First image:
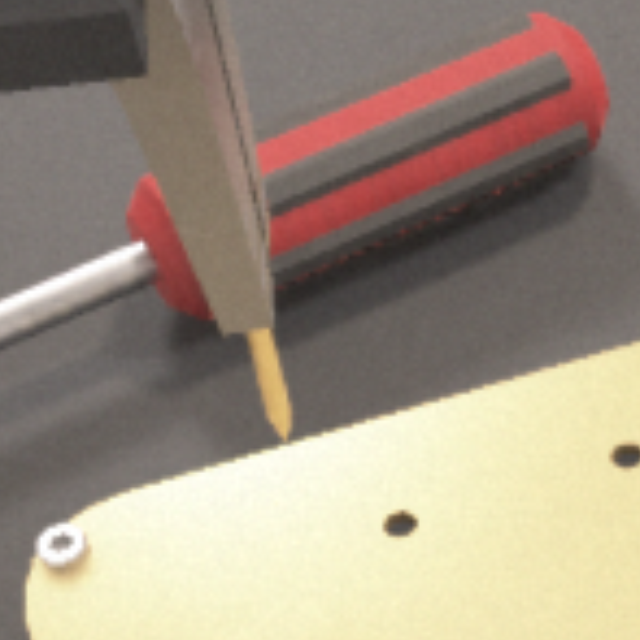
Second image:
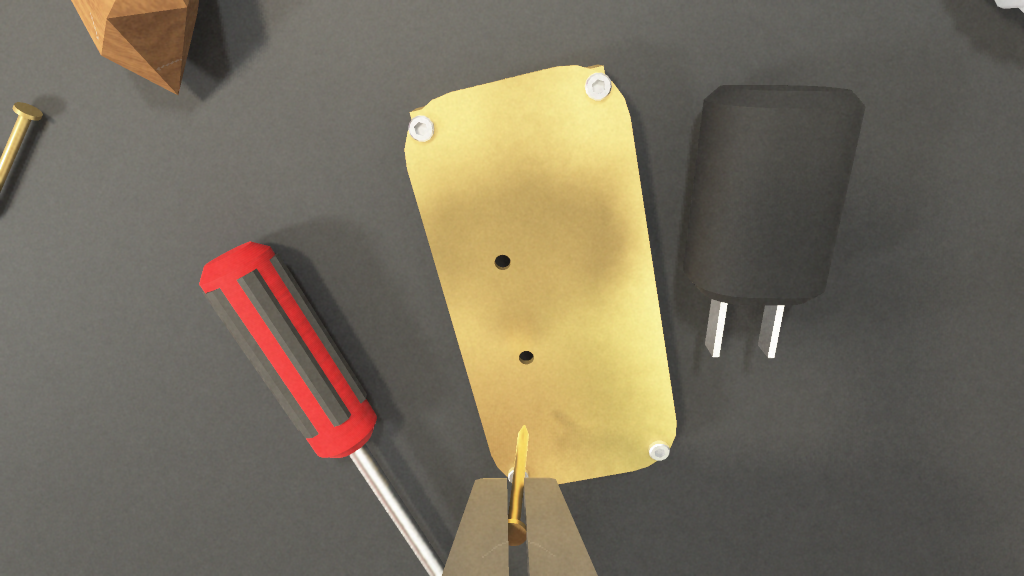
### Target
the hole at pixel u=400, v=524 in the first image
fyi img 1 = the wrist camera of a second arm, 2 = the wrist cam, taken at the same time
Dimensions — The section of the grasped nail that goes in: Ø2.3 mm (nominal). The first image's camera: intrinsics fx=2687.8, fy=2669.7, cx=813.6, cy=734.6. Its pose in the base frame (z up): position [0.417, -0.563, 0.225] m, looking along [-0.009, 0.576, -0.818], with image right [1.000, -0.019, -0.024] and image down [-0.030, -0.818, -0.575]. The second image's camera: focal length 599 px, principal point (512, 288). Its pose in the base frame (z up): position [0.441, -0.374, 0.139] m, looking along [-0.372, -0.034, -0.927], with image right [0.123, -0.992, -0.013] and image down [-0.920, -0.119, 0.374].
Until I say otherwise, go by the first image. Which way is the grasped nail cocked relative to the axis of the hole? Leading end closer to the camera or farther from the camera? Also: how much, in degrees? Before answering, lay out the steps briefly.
Leading end at (285, 438)
10 mm back along its center line: (266, 364)
If it were straight, that would be at (266, 369)
The difference has a component of 5.1 px farther from the camera
At about 7.48 px/mm, that's 5.1 / 7.48 = 0.7 mm
Its rear end leans asin(0.7 / 10) = 4° that way, so its leading end points closer to the camera
Answer: Closer, 4°
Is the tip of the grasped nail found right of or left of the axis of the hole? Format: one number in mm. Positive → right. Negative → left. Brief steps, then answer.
Leading end at (285, 438), hole at (400, 524)
Gap along the axis ≈ 14.7 mm
Pushed straight in, it lands at (311, 531)
Its miss has a component of 87.6 px left
Scale that way ≈ 9.75 px/mm
Offset = 87.6 / 9.75 = 9.0 mm
Answer: -9.0
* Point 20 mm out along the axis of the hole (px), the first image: (369, 394)
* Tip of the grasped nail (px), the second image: (524, 425)
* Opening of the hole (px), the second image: (526, 357)
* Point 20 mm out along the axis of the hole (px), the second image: (527, 403)
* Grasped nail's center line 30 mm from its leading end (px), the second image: (513, 523)
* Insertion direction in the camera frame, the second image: [0.01, -0.37, 0.93]
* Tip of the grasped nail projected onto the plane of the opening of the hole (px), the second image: (524, 390)
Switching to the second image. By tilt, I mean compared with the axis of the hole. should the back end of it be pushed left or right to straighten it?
right
